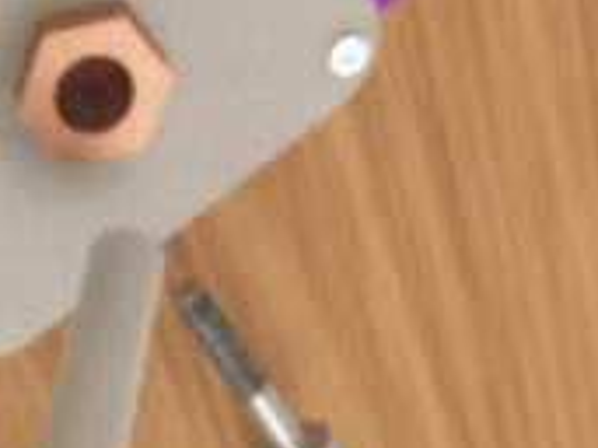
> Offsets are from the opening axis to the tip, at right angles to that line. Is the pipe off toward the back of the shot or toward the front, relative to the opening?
Toward the back
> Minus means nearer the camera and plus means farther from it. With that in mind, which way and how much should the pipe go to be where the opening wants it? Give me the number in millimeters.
-17.5 mm
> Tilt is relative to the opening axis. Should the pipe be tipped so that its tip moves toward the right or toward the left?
Its tip should move toward the left.
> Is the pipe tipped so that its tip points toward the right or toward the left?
Its tip points toward the right.
